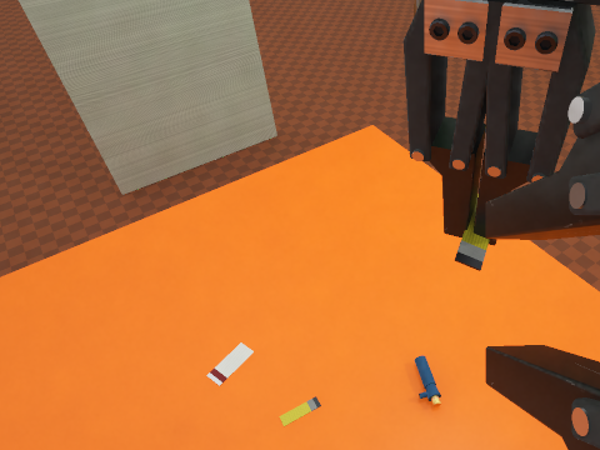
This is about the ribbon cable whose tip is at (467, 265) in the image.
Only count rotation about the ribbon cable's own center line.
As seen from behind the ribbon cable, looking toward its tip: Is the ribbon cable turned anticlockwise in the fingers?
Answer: Yes
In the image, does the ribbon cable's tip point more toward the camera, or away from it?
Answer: Toward
